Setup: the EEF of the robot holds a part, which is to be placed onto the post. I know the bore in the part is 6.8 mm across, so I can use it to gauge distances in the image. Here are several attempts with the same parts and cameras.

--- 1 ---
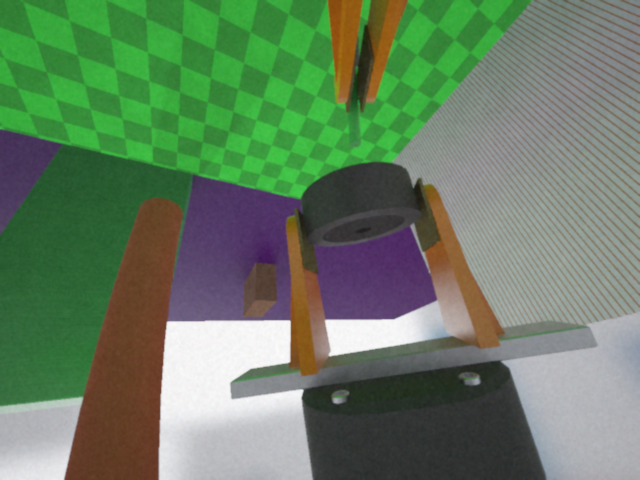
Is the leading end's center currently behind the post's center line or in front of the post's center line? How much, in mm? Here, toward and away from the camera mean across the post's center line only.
in front, 8 mm

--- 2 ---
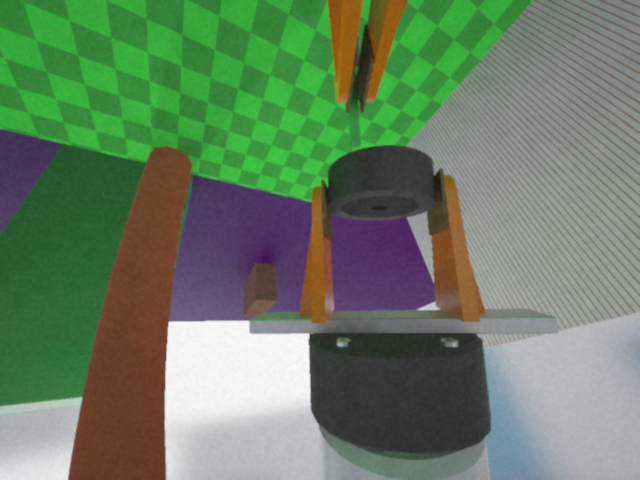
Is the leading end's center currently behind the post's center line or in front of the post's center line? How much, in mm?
0 mm

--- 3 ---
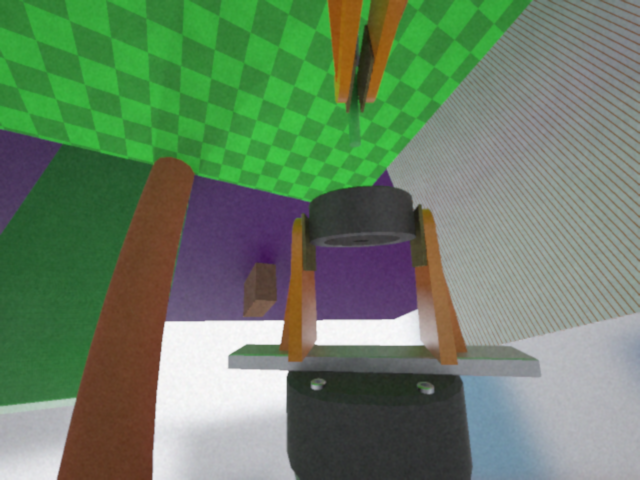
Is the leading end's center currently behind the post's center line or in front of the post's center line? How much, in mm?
0 mm
